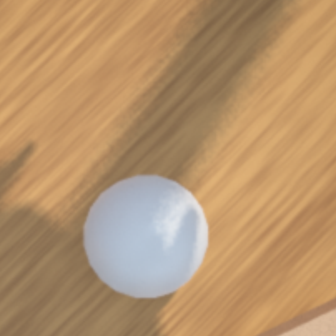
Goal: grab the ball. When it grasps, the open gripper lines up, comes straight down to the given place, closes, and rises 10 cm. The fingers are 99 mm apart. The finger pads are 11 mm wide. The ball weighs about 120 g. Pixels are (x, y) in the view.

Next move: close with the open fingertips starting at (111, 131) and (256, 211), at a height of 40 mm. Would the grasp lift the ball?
No
